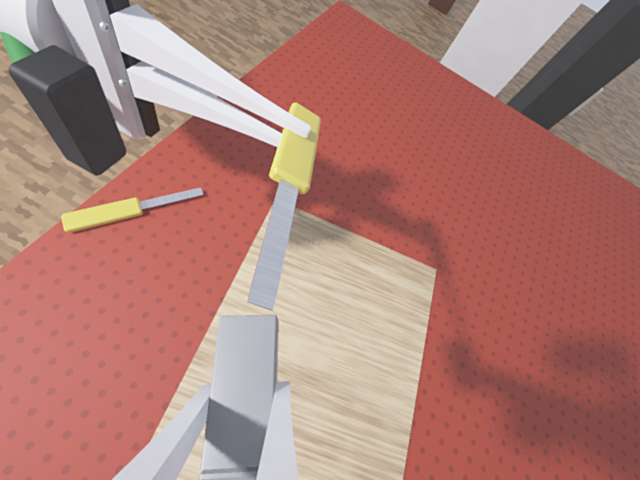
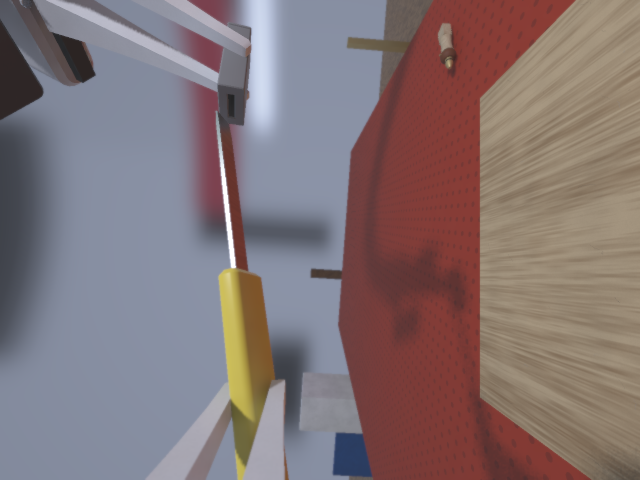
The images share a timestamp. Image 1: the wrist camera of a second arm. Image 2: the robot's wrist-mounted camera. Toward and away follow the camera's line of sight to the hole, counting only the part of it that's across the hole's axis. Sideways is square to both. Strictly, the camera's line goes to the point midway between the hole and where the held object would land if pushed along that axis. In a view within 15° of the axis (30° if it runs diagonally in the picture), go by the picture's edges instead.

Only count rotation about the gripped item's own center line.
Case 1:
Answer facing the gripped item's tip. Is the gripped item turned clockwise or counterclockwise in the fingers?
clockwise

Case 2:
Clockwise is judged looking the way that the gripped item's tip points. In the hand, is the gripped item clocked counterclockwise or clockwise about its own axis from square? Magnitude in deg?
15° counterclockwise
